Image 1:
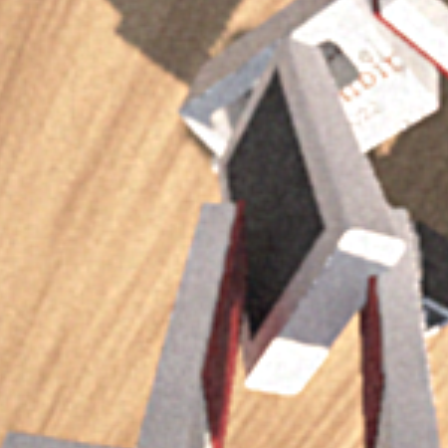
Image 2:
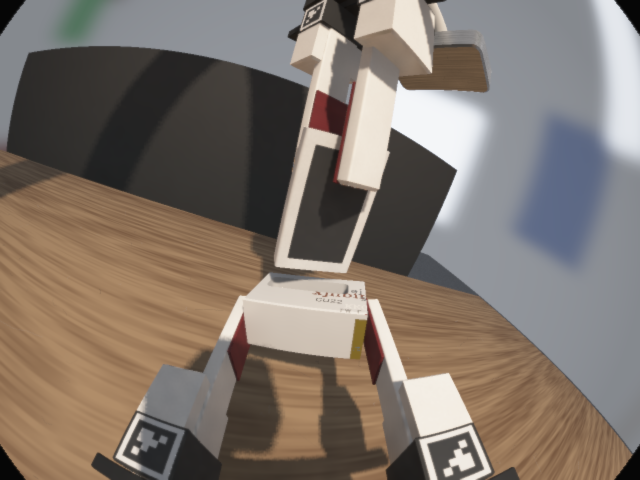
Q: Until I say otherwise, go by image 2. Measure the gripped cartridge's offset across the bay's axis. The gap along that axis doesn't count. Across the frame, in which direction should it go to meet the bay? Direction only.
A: left
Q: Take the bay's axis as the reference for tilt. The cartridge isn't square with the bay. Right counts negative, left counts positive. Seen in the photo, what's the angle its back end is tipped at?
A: -11.9°
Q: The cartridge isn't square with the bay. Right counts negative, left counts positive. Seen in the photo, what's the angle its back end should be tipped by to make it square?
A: 11.9°
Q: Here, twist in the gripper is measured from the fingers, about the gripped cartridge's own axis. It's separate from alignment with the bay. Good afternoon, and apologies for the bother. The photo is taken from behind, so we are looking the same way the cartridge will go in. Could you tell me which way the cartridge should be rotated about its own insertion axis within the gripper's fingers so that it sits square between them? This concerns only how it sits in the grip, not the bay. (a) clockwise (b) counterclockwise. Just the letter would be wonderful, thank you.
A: b
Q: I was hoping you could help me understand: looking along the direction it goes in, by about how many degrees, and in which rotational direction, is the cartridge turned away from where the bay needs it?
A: 23.3° counterclockwise
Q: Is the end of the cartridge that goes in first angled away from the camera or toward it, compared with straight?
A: away
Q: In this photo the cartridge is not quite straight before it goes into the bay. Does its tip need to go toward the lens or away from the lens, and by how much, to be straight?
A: Toward the lens, 13.9°
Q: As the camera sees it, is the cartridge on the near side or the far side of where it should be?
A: the far side
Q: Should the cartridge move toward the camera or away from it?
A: toward
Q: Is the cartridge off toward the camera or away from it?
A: away
